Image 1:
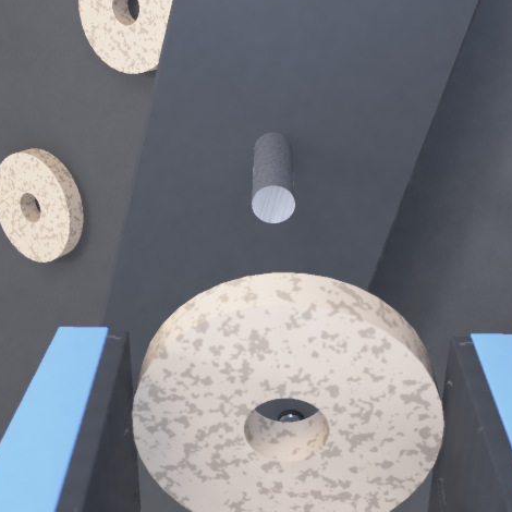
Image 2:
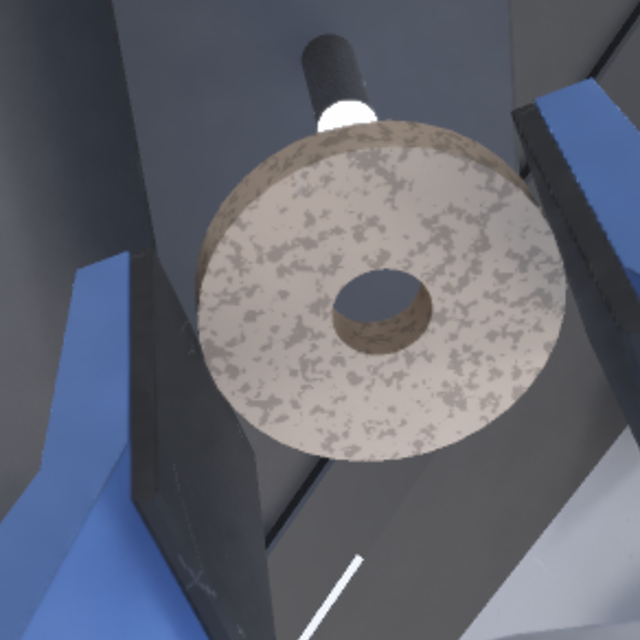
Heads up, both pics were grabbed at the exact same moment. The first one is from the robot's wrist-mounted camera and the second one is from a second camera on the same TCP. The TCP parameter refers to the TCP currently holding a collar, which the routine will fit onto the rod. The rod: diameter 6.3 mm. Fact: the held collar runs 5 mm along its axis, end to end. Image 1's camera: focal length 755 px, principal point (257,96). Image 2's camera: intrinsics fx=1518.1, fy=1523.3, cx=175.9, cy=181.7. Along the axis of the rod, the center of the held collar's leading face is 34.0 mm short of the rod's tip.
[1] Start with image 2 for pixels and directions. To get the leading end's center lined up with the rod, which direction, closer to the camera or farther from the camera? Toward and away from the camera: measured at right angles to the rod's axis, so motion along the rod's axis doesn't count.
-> Farther
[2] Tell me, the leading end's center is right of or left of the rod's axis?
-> Left
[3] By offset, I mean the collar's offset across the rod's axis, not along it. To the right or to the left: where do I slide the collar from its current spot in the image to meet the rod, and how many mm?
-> To the right, 1.6 mm
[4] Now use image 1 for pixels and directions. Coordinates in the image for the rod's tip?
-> (273,204)
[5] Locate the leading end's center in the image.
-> (286,392)
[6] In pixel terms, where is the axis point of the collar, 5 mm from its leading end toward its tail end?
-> (286,429)
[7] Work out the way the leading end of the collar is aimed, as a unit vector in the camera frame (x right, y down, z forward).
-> [0.03, -0.39, 0.92]
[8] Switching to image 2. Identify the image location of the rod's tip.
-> (347,127)
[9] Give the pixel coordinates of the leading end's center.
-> (372,280)
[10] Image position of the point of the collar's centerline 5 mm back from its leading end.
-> (381,311)
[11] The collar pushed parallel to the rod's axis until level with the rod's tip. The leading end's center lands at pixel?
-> (327,110)
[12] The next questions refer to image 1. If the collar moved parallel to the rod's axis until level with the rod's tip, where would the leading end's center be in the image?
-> (282,221)
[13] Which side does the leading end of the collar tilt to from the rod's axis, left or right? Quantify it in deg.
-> Right, 1°
